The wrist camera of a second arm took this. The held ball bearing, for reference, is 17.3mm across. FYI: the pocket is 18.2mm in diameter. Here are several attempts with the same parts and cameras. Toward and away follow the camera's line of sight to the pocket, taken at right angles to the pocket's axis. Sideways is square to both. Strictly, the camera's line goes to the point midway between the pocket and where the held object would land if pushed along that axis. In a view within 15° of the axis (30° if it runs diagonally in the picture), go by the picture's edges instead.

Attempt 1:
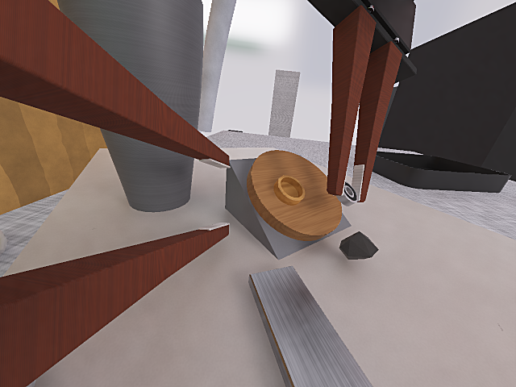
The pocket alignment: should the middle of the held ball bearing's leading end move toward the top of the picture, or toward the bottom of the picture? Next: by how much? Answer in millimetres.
28.1 mm up
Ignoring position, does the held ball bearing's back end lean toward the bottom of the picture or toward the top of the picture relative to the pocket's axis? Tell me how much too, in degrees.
8 deg down
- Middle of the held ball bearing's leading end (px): (342, 195)
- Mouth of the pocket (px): (291, 187)
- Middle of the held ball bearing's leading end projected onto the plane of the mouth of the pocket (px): (329, 205)

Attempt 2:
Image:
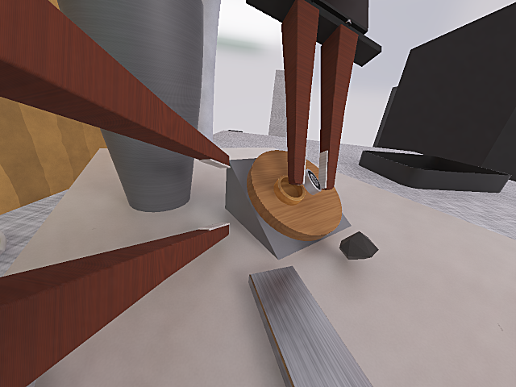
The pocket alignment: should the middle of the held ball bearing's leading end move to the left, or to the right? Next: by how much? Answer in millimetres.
6.3 mm left
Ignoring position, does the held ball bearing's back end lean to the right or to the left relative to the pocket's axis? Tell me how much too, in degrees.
16 deg right
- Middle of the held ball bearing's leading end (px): (307, 184)
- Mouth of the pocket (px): (291, 187)
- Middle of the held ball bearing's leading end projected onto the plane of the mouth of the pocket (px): (298, 192)

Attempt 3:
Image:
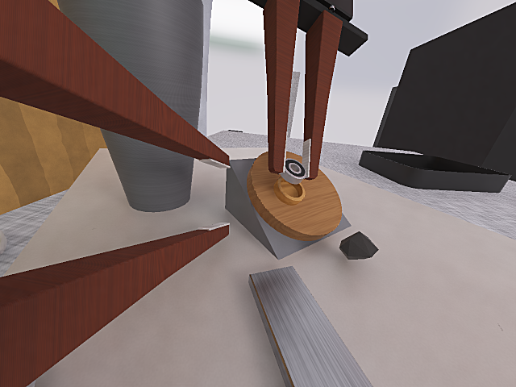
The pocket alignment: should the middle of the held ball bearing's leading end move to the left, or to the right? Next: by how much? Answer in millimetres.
6.6 mm right
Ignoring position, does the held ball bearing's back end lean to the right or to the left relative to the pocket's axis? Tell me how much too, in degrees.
1 deg left
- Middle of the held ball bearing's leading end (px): (290, 173)
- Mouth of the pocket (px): (291, 187)
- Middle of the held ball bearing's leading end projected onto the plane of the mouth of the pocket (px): (281, 184)

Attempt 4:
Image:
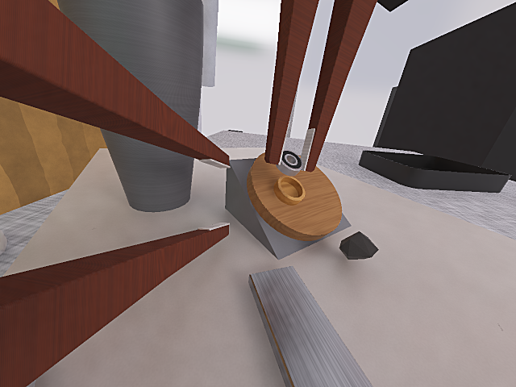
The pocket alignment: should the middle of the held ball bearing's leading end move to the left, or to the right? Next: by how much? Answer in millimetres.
11.9 mm right
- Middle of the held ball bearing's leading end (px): (286, 165)
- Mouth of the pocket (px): (291, 187)
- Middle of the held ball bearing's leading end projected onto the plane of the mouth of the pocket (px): (275, 180)

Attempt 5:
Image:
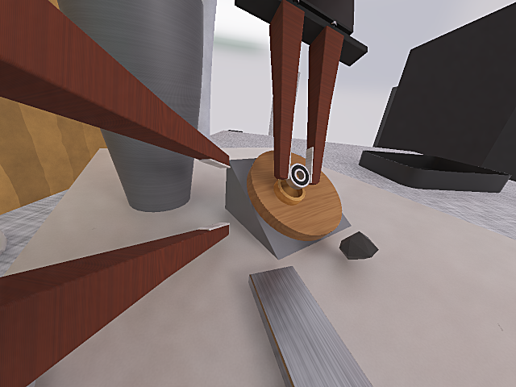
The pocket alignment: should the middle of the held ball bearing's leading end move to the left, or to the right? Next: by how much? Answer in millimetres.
2.5 mm right
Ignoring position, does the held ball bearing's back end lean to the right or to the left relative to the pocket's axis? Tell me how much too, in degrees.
14 deg right
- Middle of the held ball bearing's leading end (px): (295, 177)
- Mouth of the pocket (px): (291, 187)
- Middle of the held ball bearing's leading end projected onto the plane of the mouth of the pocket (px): (290, 183)

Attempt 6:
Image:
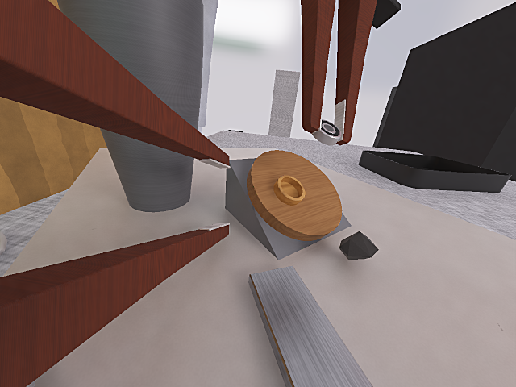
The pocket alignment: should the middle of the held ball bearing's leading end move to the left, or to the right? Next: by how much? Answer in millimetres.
5.9 mm right
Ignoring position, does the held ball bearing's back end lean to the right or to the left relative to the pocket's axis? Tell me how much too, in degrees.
4 deg left
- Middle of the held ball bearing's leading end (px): (323, 135)
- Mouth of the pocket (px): (291, 187)
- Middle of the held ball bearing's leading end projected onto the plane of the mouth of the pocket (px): (290, 176)

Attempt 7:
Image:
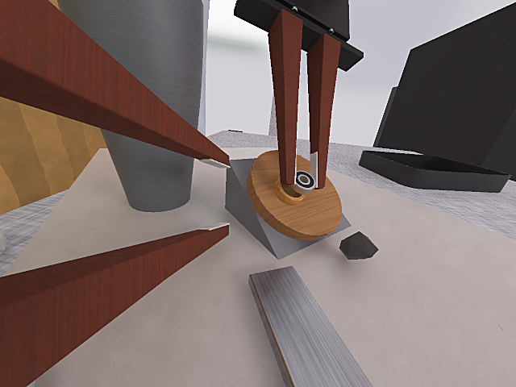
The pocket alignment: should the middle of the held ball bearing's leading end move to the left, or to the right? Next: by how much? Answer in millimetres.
3.4 mm left
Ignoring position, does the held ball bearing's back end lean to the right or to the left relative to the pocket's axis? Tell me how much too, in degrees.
7 deg left
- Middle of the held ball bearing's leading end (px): (300, 184)
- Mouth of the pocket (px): (291, 187)
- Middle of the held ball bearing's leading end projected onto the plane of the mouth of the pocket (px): (297, 188)

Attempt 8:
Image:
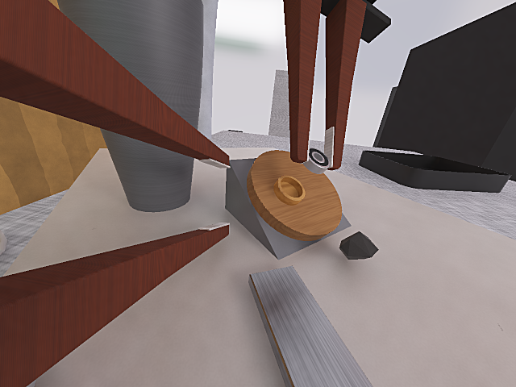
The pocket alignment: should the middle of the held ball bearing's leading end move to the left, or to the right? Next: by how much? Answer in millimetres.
0.0 mm
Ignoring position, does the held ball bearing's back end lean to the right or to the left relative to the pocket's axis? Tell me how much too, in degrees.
0 deg
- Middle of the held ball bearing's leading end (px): (312, 163)
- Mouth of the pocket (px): (291, 187)
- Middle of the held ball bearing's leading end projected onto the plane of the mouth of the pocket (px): (291, 187)
